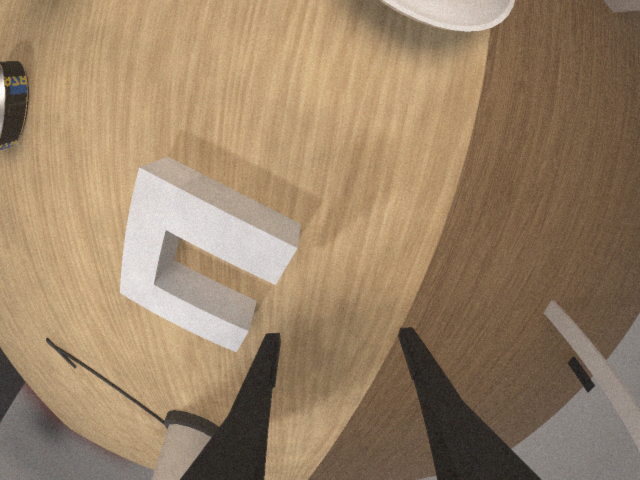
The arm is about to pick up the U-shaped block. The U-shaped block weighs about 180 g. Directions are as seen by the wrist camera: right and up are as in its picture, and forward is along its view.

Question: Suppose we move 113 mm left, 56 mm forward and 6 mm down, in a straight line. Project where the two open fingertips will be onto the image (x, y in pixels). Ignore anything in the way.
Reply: (158, 307) and (225, 312)

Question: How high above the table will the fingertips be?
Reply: 7 mm

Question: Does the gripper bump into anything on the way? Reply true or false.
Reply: true

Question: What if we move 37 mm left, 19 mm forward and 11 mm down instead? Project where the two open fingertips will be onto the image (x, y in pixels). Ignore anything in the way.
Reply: (227, 338) and (328, 339)

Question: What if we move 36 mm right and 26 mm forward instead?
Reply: (345, 321) and (439, 314)

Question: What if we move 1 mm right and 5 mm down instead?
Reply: (281, 345) and (399, 340)

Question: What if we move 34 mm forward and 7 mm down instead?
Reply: (288, 327) and (383, 324)

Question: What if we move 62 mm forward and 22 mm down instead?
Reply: (293, 334) and (374, 331)

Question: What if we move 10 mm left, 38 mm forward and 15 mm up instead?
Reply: (273, 293) and (368, 291)

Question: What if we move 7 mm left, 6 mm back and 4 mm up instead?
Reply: (265, 332) and (390, 328)
